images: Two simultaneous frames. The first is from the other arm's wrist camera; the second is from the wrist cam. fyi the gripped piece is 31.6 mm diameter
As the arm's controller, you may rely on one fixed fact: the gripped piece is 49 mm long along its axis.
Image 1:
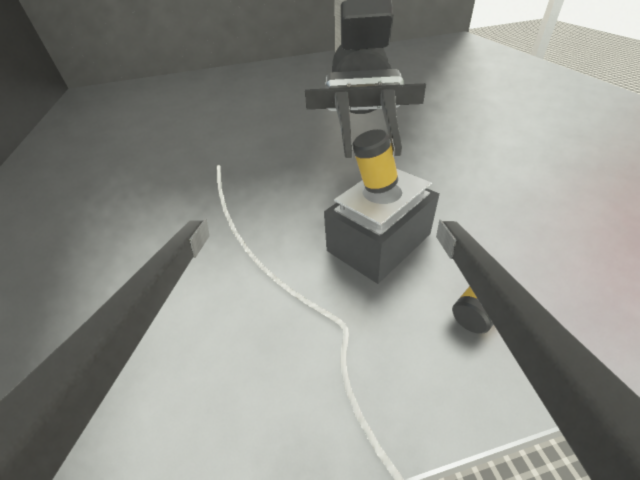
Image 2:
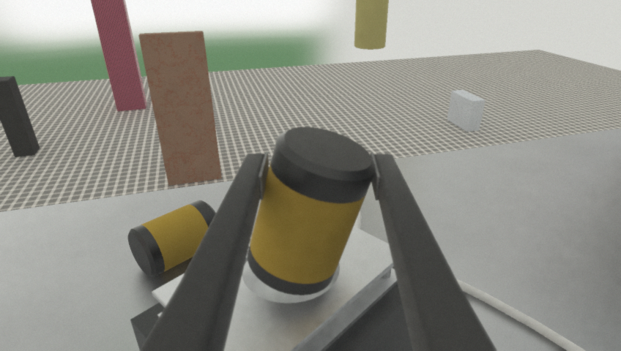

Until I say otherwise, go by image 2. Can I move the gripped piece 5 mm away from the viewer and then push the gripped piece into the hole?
No. Swing the gripped piece's tail end 16° to the left, pivoting on its leading end. Then make that move, and guide it straight in.

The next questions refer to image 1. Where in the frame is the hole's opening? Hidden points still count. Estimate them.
(382, 192)

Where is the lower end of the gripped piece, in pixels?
(381, 184)

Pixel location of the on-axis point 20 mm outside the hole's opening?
(383, 173)

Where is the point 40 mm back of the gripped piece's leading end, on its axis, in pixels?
(371, 146)

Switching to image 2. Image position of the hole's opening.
(290, 266)

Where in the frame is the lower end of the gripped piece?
(289, 265)

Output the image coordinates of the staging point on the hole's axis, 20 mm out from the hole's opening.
(289, 222)

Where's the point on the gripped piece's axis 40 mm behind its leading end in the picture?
(320, 171)

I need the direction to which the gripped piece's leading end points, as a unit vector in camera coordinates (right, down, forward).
[-0.27, 0.84, 0.46]

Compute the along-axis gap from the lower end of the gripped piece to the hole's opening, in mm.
5 mm

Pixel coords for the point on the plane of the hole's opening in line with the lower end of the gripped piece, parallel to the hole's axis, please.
(290, 276)

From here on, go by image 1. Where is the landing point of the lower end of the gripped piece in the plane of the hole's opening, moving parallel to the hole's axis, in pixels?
(381, 188)

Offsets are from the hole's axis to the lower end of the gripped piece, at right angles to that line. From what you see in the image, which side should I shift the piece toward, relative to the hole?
The right

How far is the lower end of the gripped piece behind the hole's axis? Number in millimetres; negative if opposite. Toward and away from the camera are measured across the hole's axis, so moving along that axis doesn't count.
5

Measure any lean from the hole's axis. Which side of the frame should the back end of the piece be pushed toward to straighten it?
Right

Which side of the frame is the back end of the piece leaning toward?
Left
